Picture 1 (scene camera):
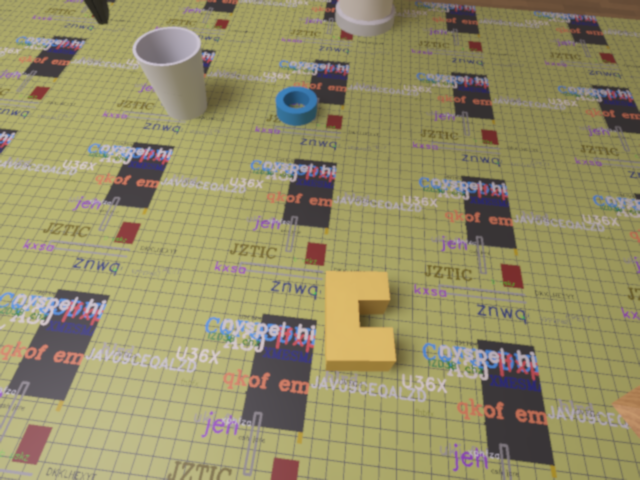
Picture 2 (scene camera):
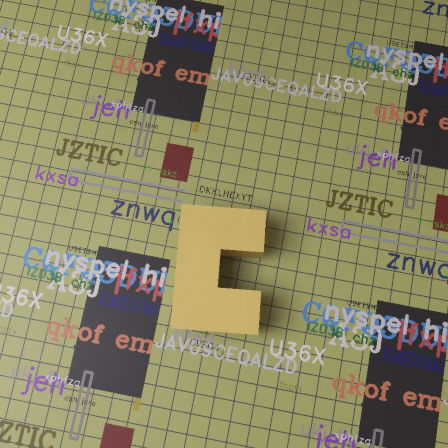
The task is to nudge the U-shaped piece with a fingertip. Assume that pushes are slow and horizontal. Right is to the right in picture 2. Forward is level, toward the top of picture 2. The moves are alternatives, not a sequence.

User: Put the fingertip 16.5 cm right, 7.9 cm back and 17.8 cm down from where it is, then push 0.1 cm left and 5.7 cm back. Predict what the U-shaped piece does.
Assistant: It slides along with almost no turn.

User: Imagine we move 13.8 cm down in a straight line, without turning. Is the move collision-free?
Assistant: Yes.

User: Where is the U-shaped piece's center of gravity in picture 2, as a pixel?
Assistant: (215, 270)

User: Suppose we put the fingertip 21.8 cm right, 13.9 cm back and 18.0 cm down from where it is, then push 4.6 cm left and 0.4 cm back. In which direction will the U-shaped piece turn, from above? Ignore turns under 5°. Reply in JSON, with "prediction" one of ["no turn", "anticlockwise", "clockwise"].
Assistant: {"prediction": "anticlockwise"}

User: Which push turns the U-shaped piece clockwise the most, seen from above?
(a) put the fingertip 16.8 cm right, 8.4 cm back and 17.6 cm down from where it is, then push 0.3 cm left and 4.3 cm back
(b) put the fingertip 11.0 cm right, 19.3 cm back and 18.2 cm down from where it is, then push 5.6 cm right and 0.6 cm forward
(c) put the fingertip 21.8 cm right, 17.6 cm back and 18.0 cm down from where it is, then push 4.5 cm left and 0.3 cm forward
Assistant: (c)
